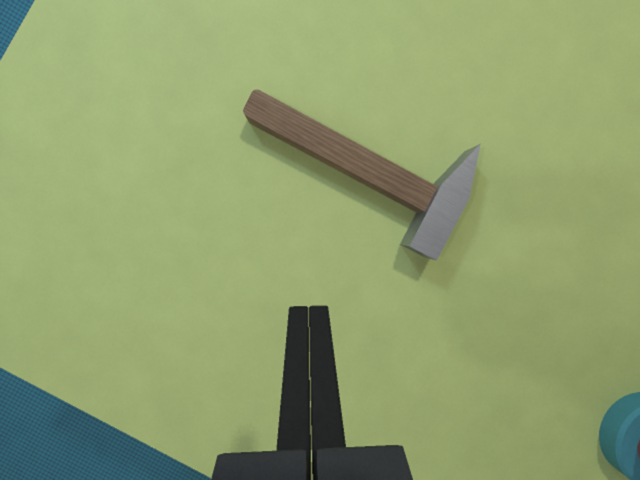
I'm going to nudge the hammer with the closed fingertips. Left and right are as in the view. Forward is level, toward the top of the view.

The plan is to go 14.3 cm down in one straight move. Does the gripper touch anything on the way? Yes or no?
No
